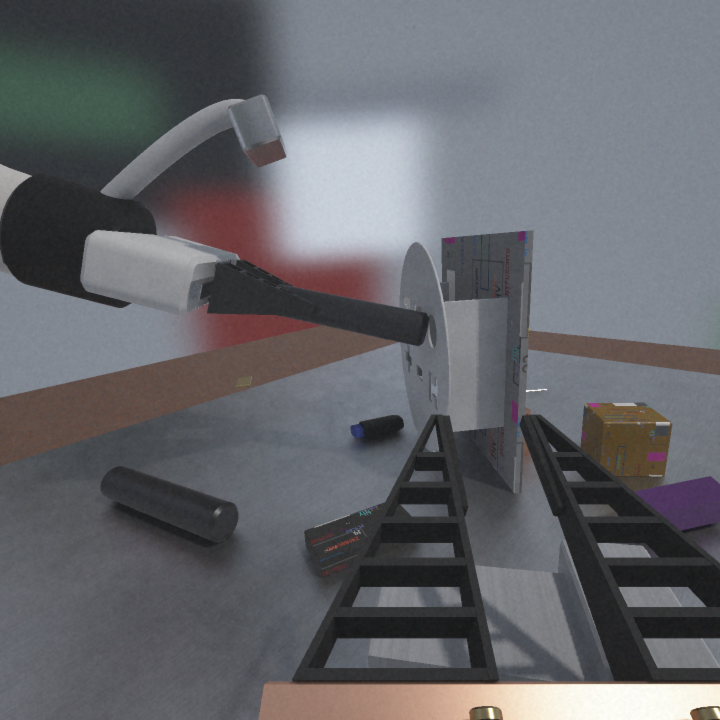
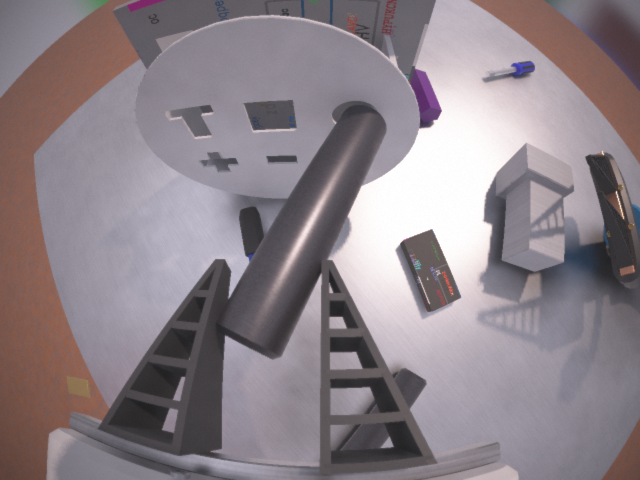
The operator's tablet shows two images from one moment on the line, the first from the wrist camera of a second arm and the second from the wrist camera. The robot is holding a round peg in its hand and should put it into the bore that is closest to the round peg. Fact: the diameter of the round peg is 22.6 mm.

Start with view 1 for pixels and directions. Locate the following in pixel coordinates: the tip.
(425, 330)
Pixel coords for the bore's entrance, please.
(431, 331)
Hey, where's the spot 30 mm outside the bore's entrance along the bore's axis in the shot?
(387, 335)
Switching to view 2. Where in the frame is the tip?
(365, 122)
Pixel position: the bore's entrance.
(355, 116)
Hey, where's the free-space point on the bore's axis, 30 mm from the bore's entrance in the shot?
(358, 167)
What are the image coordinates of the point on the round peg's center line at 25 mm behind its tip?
(346, 154)
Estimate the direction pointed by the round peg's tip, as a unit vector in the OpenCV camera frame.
[0.40, -0.81, 0.44]
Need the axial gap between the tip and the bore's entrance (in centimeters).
0.56
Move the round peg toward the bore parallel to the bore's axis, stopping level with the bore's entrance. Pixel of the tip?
(364, 113)
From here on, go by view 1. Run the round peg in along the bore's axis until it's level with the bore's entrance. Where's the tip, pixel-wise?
(433, 329)
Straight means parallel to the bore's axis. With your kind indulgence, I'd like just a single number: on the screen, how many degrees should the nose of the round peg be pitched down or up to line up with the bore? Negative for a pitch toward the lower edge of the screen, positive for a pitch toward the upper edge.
+16°
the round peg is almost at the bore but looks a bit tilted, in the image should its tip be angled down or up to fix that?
its tip should be angled up.
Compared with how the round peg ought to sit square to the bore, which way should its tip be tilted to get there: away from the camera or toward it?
Away from the camera
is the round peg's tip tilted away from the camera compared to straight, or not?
no
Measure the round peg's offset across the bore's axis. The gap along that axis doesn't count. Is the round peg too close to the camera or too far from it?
Too close
